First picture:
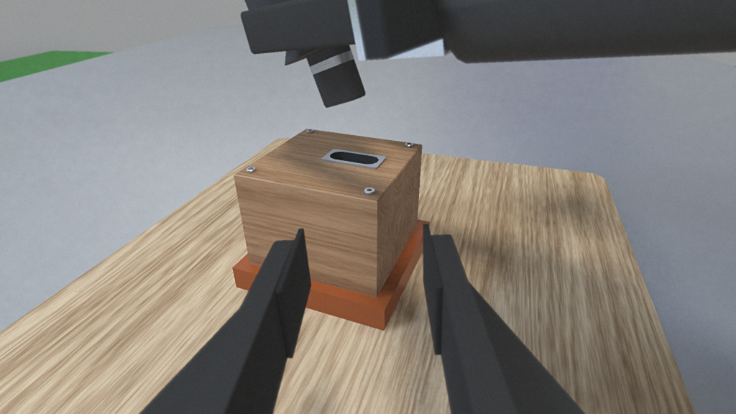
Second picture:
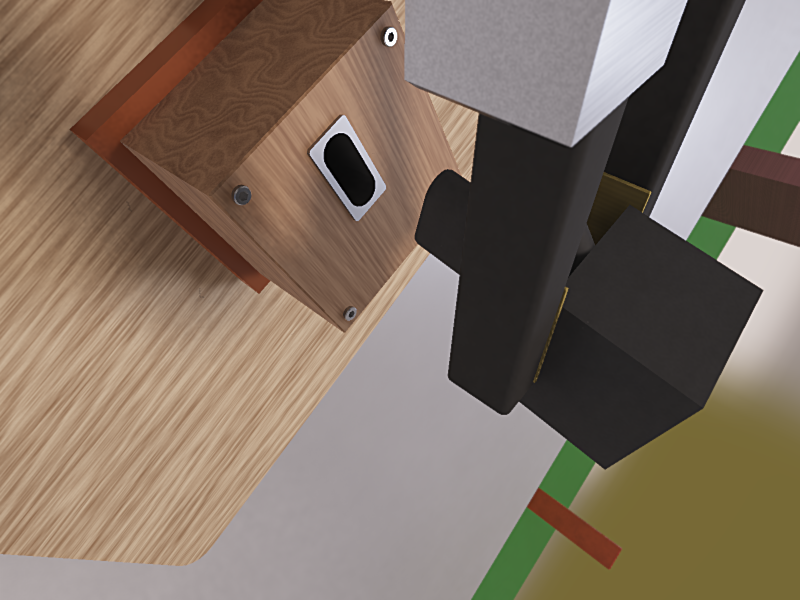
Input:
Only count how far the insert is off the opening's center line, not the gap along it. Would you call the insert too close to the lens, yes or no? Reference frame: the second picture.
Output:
No
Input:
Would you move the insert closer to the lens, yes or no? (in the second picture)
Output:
Yes
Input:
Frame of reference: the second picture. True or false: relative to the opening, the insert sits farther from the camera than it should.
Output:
True
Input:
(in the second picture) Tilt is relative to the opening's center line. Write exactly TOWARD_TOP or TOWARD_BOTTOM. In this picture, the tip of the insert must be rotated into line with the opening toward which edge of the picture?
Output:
TOWARD_BOTTOM
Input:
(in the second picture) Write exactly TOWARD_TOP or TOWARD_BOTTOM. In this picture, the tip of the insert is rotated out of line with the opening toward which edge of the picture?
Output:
TOWARD_TOP
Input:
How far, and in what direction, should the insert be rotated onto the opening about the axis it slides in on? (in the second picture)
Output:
21 degrees counterclockwise
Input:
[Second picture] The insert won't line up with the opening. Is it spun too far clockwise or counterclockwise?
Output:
It's spun 21° too far clockwise.
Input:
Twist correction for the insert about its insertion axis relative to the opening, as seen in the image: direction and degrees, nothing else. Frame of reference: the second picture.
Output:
counterclockwise 21°
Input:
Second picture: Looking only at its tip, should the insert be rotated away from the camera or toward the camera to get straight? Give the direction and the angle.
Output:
Away from the camera, 19°
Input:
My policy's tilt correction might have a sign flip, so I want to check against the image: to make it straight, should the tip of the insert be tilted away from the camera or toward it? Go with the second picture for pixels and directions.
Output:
The tip should be tilted away from the camera.
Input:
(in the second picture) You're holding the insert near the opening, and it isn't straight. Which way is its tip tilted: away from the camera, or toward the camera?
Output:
toward
